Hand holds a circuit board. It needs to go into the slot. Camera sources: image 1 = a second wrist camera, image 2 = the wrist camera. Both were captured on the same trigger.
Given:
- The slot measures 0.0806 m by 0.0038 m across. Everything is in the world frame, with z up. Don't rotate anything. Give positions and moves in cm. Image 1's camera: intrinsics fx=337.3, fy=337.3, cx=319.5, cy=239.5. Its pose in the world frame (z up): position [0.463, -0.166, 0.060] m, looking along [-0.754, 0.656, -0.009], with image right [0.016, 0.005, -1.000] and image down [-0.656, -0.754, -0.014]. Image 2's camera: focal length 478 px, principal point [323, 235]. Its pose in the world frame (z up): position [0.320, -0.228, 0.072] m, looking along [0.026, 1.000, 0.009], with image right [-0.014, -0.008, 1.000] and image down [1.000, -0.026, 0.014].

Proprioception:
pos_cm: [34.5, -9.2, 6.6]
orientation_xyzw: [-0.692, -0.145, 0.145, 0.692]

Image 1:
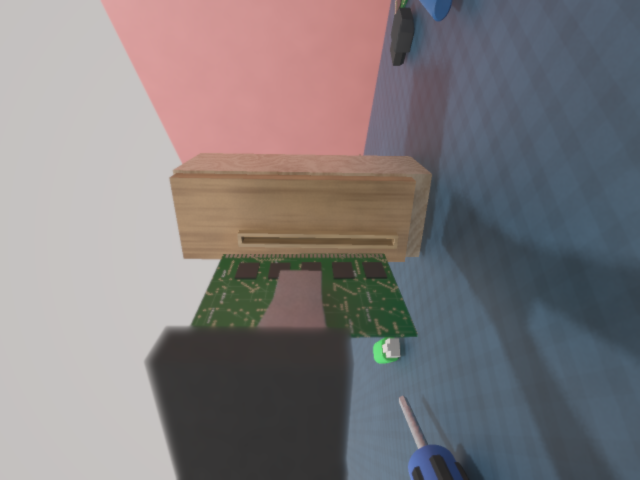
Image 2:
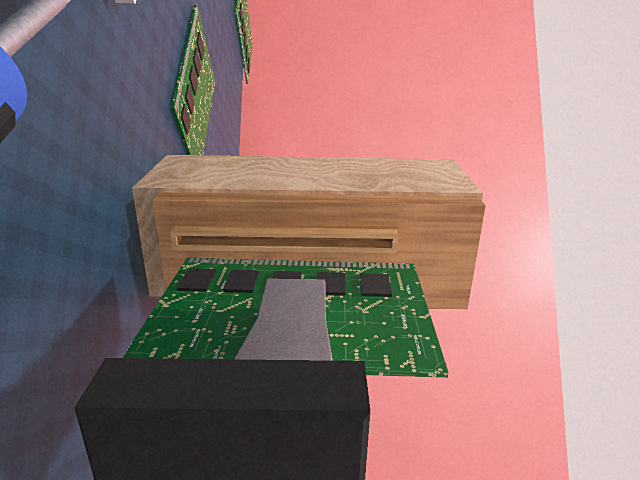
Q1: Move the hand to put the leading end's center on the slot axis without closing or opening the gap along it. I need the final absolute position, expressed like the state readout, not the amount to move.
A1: [34.5, -9.2, 6.0]
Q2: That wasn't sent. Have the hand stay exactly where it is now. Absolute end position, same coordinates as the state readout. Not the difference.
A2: [34.5, -9.2, 6.6]
